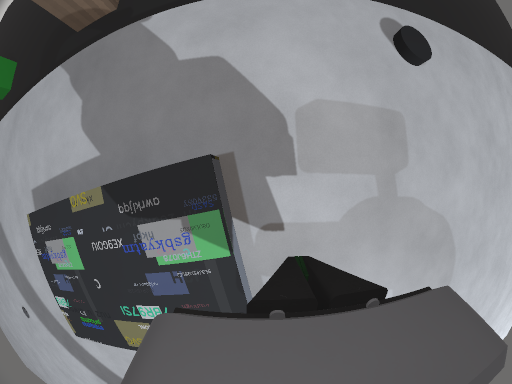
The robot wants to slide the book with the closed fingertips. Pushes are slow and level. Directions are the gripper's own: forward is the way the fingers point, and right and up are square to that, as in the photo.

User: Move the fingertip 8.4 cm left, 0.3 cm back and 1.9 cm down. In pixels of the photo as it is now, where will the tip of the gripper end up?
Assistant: (163, 281)

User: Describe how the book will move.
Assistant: It slides along with almost no turn.
